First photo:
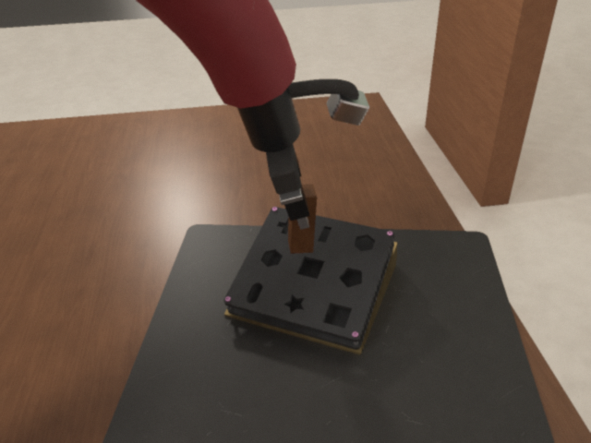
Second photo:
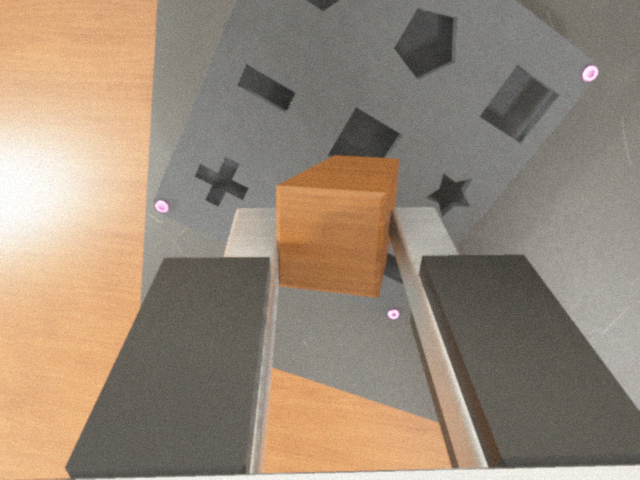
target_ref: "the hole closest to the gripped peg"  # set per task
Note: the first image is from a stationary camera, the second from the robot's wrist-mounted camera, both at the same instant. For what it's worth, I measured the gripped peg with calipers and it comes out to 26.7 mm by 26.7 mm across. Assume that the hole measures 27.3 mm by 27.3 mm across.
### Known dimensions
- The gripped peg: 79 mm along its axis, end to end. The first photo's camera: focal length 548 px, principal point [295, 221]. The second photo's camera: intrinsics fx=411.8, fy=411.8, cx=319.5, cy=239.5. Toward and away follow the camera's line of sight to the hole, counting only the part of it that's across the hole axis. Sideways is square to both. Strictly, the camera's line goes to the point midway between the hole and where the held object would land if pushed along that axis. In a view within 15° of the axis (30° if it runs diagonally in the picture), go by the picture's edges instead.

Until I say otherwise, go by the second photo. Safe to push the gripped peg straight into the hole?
No. Swing the gripped peg's back end 8 degrees to the right and 16 degrees further from the camera, pivoting on its leading end. Twist it 29 degrees clockwise, as seen from its back end. Shift the gripped peg 6.5 mm to the right and 5.4 mm nearer to the camera. Then guide it straight in.
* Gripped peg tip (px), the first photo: [300, 246]
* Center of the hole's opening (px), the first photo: [310, 267]
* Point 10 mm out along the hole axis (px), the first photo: [309, 262]
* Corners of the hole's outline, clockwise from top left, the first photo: [304, 256], [324, 261], [317, 278], [296, 273]
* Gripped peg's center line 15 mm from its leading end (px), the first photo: [300, 236]
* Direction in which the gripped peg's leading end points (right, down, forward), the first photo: [-0.04, 0.82, 0.57]
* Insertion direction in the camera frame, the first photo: [0.13, 0.64, 0.76]
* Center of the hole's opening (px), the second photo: [364, 145]
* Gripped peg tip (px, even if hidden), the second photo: [364, 188]
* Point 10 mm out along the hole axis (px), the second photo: [367, 151]
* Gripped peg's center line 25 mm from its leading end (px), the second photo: [356, 200]
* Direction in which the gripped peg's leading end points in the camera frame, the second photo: [0.22, -0.29, 0.93]
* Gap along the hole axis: 39.3 mm
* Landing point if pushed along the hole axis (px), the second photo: [355, 160]
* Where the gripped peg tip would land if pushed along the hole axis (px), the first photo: [304, 265]
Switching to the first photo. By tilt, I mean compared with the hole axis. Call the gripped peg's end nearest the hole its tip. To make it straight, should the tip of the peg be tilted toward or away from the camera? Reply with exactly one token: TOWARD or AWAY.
AWAY
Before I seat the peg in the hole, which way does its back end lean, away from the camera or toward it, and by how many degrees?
Away from the camera, by 14 degrees.
